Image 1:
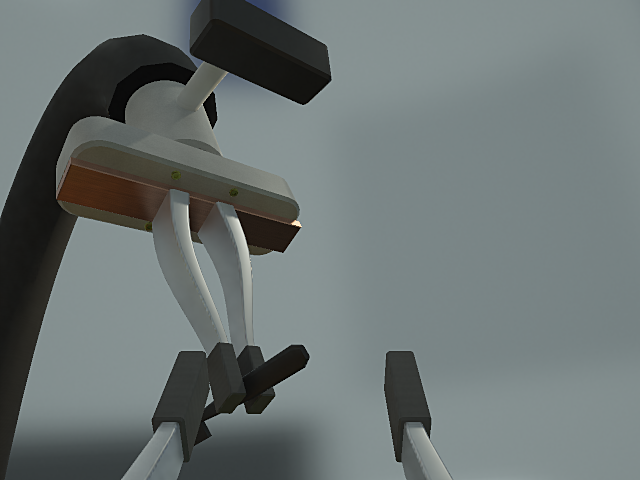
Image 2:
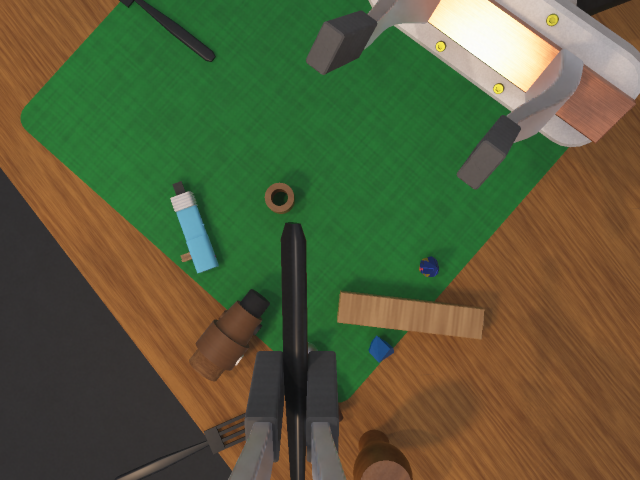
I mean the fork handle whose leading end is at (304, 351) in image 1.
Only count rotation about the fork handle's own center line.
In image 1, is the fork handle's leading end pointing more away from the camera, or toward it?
toward

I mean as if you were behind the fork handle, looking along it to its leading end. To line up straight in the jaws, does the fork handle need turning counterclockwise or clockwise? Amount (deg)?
28 degrees counterclockwise
